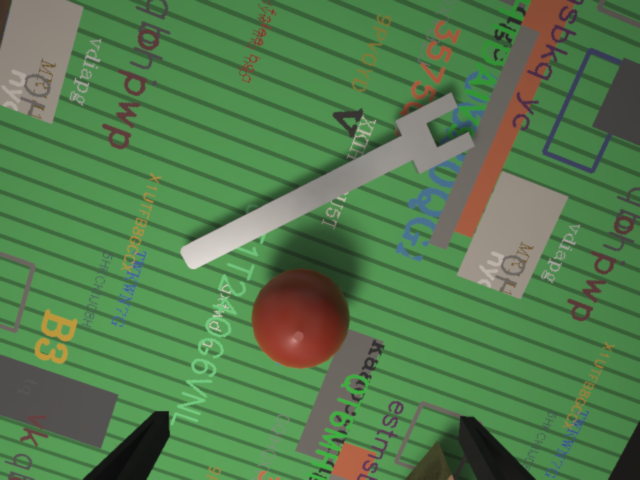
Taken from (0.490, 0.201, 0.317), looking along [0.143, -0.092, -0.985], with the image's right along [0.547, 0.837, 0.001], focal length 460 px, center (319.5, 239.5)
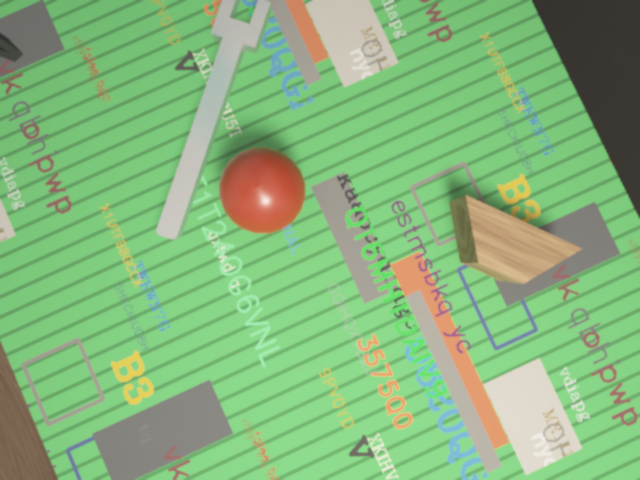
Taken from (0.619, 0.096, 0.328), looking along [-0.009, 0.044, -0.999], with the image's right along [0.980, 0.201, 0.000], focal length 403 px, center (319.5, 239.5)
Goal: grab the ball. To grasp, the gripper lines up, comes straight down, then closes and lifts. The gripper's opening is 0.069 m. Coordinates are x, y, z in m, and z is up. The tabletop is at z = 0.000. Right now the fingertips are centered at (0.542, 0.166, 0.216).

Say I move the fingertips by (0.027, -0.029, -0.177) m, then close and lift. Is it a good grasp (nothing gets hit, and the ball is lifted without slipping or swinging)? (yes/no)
yes

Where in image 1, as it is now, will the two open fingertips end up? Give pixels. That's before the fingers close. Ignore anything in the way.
(247, 322) and (356, 324)

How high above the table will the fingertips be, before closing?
0.040 m
